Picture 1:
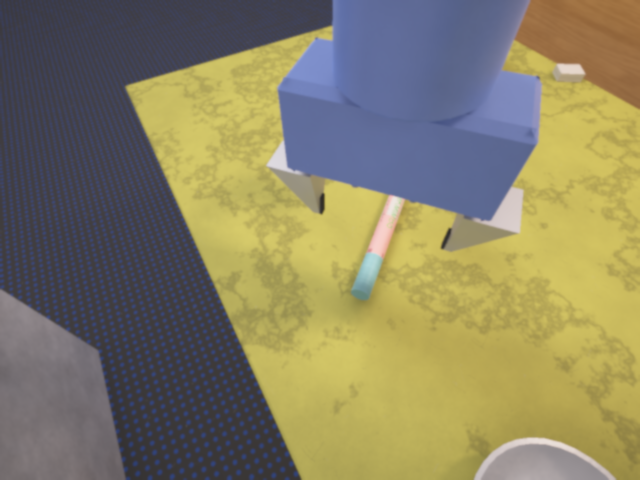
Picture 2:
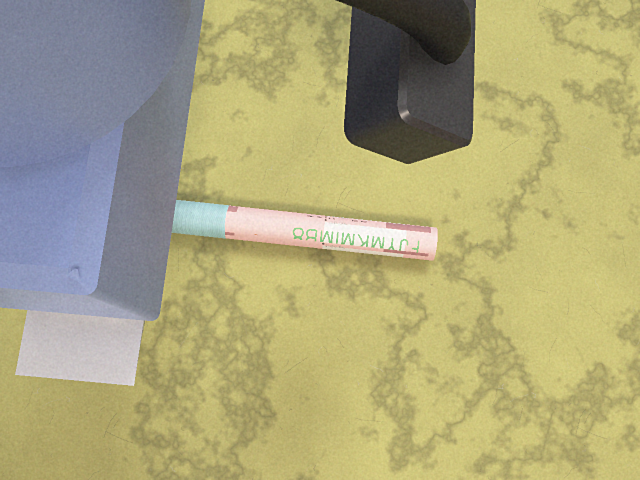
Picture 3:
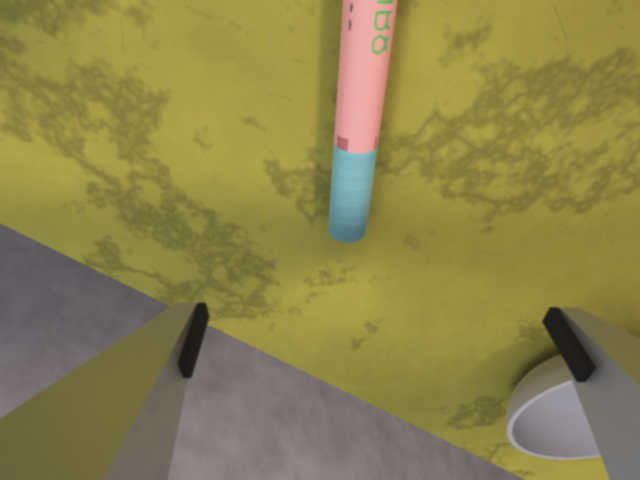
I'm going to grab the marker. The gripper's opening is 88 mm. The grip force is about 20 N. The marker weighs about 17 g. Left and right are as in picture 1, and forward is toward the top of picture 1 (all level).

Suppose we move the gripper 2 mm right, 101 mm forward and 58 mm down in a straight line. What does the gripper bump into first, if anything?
Nothing
